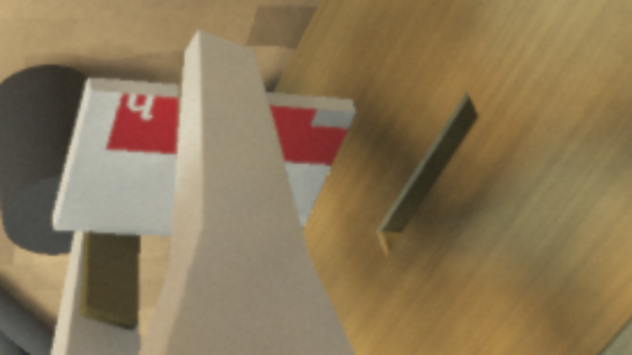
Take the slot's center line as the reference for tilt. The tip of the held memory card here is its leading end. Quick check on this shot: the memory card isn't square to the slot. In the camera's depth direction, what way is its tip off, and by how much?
Toward the camera, 6.9°
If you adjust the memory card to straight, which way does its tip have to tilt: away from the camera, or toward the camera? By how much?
Away from the camera, 6.9 degrees
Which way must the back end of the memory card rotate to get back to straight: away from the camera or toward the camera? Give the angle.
Toward the camera, 6.9°
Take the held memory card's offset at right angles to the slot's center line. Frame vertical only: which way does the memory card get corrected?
Toward the top
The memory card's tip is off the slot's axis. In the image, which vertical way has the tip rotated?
Up
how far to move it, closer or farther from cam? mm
closer, 2.7 mm
